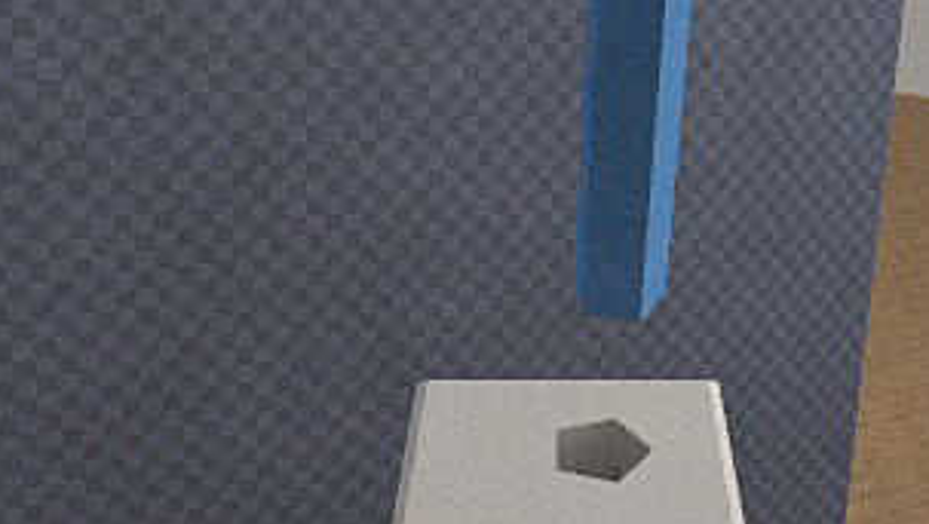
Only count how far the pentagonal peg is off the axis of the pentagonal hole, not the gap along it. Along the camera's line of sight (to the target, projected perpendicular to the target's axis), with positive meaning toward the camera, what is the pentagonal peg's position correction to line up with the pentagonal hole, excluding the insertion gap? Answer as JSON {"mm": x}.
{"mm": 0.9}
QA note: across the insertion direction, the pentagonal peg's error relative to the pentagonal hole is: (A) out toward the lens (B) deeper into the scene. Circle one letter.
B
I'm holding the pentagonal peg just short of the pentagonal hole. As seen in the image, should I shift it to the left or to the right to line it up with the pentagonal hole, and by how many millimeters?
To the left, 1.6 mm
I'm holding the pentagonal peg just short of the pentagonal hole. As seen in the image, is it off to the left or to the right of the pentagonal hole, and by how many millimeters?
To the right, 1.6 mm
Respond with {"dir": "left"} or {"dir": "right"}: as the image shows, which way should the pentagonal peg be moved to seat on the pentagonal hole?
{"dir": "left"}
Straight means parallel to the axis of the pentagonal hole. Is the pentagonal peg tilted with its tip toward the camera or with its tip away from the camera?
It's tilted 4° with its tip away from the camera.
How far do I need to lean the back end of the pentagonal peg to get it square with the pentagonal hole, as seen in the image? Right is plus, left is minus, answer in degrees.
-2°
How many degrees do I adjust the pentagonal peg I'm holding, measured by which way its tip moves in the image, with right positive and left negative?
2°
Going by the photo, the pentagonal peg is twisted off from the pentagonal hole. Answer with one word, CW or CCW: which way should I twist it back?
CW
